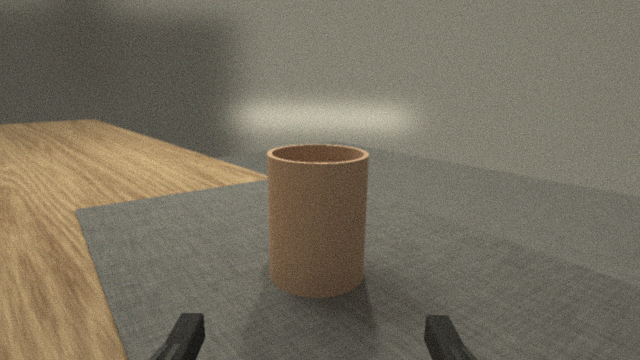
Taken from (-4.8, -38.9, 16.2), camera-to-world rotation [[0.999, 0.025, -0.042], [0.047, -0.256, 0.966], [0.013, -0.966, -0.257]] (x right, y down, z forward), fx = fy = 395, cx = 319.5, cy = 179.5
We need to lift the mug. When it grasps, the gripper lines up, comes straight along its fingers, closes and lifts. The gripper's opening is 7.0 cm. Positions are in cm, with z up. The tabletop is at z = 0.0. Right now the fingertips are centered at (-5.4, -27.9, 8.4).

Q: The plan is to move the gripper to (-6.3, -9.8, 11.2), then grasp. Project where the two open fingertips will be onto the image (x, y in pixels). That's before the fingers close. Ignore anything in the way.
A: (269, 143) and (363, 145)

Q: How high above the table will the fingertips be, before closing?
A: 11.2 cm

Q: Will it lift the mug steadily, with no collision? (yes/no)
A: no

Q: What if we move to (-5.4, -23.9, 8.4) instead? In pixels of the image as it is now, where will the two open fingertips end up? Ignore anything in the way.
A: (236, 266) and (404, 268)
